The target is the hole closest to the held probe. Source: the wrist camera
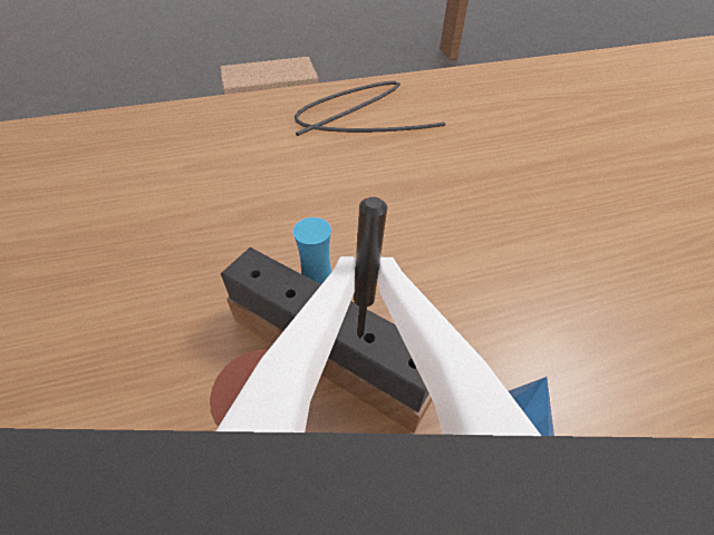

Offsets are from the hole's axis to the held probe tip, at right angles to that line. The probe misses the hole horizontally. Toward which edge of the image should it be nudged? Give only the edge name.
right
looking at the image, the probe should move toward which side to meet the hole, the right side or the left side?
the right side
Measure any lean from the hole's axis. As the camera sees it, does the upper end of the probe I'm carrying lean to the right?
Yes
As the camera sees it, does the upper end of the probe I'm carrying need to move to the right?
No
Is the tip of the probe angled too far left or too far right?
Too far left
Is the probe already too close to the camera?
Yes
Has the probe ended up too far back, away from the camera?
No
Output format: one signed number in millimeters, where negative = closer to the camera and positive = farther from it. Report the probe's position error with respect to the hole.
-5.5
